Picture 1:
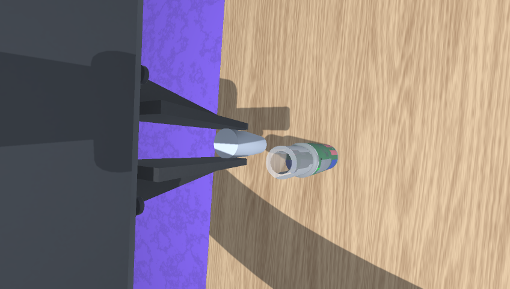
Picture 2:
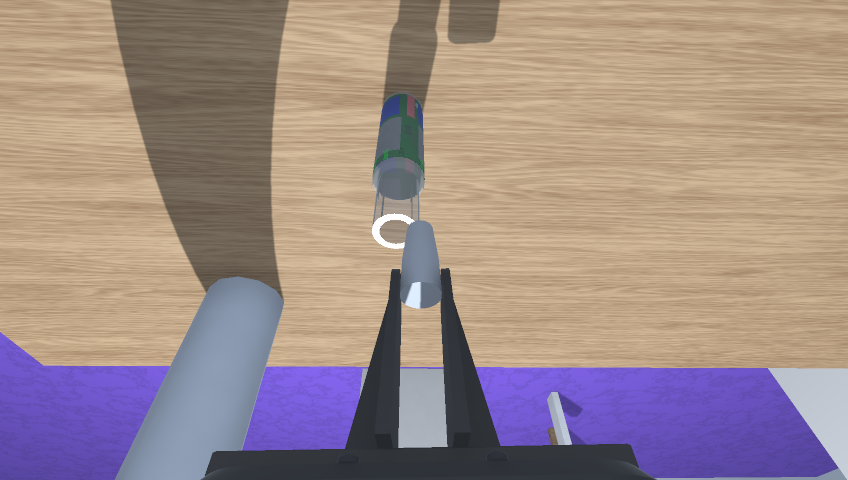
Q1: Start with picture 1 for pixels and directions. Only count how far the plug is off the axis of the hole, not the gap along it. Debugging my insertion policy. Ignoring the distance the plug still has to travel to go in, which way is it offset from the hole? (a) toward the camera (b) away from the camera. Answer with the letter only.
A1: b
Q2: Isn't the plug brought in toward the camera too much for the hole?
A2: No
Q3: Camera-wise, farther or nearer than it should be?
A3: Farther
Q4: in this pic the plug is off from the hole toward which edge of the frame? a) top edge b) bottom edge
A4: a
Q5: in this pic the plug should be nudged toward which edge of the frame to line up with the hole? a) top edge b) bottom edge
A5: b
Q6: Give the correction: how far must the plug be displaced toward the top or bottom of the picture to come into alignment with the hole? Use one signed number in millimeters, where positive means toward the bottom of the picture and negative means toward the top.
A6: +12.3 mm
